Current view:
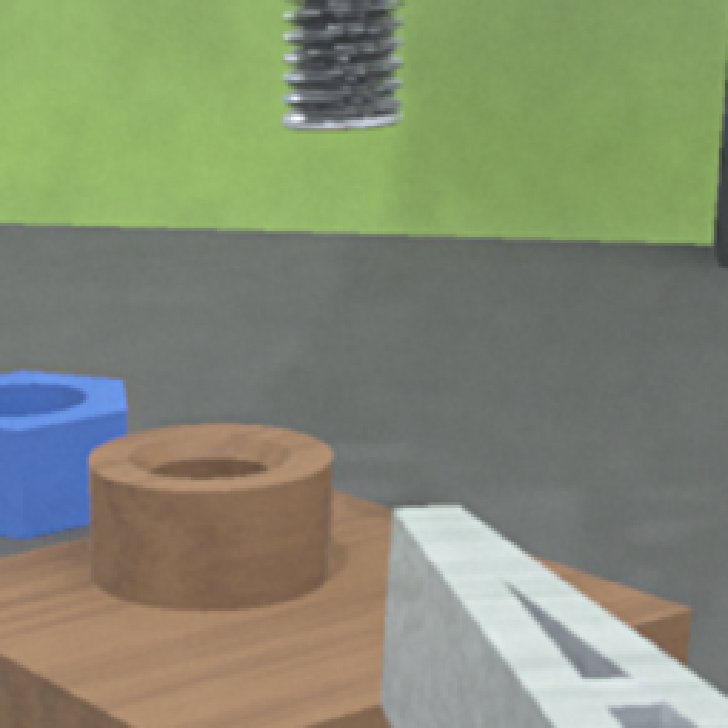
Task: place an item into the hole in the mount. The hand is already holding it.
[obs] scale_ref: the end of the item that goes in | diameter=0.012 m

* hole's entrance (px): (209, 455)
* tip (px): (341, 124)
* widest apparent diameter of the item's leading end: 120 px
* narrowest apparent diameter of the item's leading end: 13 px
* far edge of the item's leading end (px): (339, 118)
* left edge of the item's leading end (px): (281, 127)
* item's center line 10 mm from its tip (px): (343, 18)
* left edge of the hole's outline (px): (148, 456)
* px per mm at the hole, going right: 9.8
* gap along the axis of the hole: 32.2 mm
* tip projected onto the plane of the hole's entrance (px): (334, 439)
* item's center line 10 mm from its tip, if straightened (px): (343, 18)
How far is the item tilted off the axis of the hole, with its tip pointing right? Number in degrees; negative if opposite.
0
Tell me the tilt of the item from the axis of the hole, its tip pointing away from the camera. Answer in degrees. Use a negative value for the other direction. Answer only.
-1
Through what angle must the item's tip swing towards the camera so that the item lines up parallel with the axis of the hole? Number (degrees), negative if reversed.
-1
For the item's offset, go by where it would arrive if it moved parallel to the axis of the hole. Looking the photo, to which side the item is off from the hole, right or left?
Right
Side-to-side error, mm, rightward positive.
12.7 mm
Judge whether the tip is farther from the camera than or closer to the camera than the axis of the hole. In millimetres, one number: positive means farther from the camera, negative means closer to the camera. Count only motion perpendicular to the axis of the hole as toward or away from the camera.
+5.6
